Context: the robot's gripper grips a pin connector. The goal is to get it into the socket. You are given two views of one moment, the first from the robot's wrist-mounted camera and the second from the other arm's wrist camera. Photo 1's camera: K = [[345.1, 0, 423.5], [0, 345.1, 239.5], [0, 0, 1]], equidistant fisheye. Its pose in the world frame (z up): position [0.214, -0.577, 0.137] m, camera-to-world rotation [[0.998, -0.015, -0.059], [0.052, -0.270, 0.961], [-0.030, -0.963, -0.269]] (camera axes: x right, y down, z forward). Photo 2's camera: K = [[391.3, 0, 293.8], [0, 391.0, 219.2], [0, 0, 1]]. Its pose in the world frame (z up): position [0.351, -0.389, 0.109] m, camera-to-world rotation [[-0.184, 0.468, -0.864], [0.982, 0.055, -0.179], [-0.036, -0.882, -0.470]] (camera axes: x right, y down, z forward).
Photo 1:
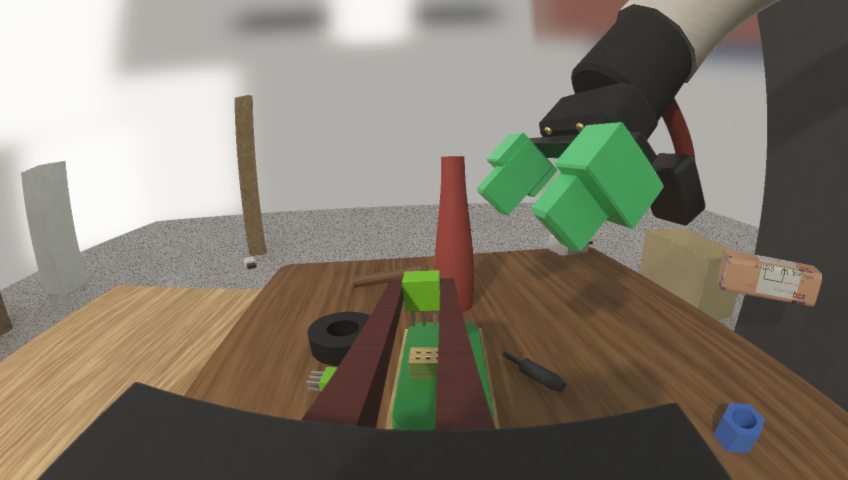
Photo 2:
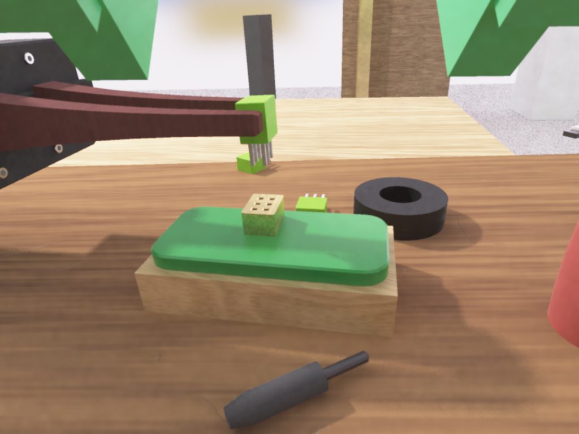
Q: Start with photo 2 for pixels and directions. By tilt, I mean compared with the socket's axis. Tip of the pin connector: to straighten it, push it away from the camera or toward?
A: Away

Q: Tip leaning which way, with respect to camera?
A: Toward the camera.

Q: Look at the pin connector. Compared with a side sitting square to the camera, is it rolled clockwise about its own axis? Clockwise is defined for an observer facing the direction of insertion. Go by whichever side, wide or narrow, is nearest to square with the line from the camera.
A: Yes

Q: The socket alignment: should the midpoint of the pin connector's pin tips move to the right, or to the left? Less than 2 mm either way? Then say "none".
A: none

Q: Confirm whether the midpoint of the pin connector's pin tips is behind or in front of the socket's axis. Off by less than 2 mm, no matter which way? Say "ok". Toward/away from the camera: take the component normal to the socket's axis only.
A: ok

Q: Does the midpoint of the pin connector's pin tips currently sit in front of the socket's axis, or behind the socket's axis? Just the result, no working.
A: Behind
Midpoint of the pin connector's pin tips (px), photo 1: (424, 322)
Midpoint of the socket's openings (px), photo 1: (428, 354)
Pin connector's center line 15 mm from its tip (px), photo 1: (422, 294)
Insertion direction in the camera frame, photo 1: [0.03, 0.96, 0.27]
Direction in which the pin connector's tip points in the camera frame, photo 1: [0.06, 0.95, 0.30]
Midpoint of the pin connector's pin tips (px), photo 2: (262, 161)
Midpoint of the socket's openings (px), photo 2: (263, 203)
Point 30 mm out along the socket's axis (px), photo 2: (257, 134)
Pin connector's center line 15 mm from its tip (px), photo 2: (258, 124)
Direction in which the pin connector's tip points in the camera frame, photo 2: [0.07, 0.90, 0.44]
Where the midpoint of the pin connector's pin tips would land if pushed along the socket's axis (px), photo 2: (265, 202)
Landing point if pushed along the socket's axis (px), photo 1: (425, 354)

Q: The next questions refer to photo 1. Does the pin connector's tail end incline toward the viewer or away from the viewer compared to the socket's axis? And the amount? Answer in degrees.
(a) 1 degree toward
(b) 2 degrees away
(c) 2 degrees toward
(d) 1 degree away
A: c
